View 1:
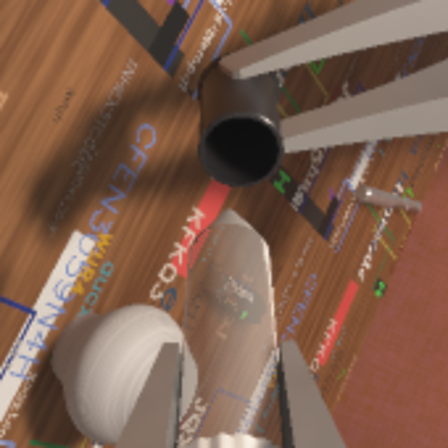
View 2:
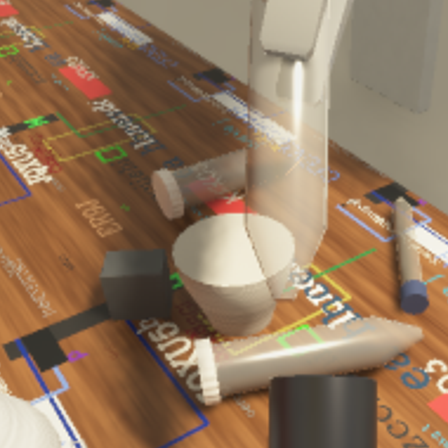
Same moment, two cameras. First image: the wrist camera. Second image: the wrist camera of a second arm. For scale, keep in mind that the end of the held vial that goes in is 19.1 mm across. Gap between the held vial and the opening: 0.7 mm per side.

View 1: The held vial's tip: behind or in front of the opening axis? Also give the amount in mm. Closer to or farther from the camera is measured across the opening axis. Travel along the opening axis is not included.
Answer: Behind, 9.5 mm
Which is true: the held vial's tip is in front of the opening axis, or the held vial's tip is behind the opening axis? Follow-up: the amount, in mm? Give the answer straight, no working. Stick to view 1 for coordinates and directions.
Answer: Behind, 9.5 mm
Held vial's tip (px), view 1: (228, 217)
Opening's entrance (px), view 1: (241, 151)
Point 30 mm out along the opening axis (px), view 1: (243, 210)
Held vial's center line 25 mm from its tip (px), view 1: (228, 277)
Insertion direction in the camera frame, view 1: [-0.01, -0.51, 0.86]
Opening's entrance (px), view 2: (323, 379)
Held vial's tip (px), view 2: (283, 300)
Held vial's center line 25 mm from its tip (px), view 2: (286, 194)
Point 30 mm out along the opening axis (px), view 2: (325, 244)
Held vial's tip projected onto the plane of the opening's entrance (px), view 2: (282, 380)
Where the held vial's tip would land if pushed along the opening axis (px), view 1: (228, 181)
